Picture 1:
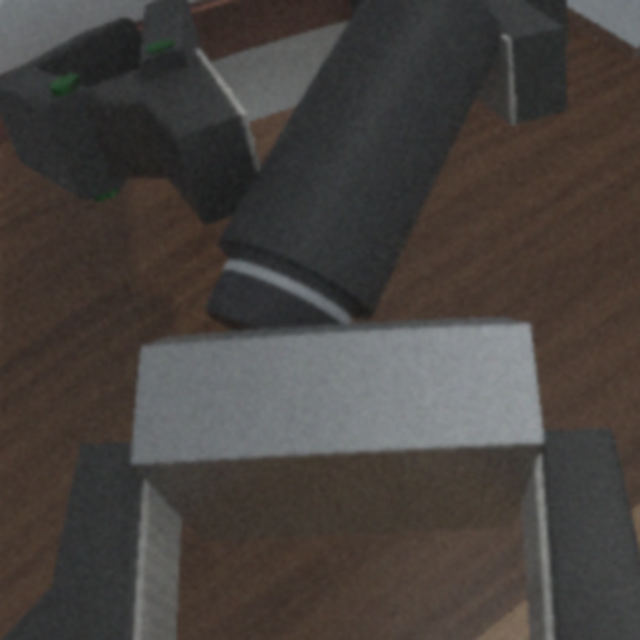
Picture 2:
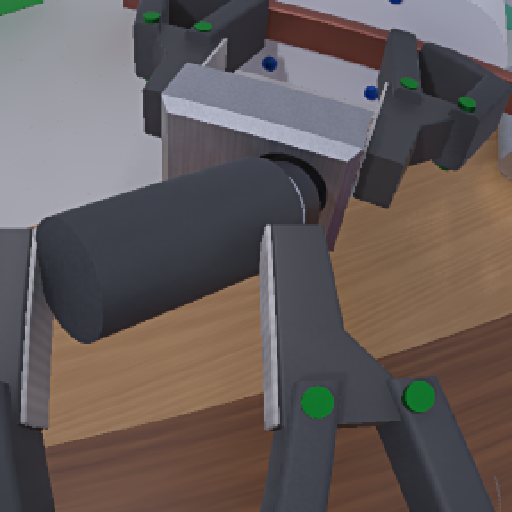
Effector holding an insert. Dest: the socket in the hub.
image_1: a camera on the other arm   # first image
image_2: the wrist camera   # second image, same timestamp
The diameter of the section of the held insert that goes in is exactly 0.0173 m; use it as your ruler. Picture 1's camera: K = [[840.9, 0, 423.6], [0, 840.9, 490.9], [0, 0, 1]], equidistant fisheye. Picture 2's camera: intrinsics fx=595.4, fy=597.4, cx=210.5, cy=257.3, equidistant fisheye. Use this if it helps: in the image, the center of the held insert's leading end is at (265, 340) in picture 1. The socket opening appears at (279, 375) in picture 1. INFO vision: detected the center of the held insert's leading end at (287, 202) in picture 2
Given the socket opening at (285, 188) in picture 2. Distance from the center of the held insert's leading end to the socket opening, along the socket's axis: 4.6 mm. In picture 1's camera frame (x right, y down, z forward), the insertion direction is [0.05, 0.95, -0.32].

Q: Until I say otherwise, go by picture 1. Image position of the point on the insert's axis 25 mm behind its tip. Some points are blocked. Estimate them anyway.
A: (352, 169)
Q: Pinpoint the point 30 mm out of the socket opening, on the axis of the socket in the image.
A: (285, 184)
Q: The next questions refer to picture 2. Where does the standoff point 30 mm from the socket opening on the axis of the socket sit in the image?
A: (237, 297)
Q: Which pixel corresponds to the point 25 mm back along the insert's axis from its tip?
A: (195, 234)
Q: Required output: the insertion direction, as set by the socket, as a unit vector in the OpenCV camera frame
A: [0.36, -0.71, 0.61]
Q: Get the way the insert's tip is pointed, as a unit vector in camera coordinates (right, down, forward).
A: [0.72, -0.28, 0.63]
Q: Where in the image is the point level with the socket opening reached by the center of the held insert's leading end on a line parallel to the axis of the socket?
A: (293, 188)
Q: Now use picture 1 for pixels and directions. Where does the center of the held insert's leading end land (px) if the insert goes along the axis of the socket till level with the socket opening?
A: (264, 373)
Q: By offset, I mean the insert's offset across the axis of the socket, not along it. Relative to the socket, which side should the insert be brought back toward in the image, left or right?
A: Right
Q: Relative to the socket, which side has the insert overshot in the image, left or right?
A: Left
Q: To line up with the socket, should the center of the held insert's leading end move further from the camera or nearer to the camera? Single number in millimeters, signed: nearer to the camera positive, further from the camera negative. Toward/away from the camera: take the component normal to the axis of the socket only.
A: -0.4
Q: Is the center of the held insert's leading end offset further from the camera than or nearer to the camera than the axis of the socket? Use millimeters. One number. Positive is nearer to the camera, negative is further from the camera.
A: 0.4
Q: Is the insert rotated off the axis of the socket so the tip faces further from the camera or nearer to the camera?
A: Further
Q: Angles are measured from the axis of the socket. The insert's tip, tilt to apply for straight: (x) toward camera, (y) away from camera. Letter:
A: x
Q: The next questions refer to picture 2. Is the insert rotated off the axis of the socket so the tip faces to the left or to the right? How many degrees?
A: 30.1° right
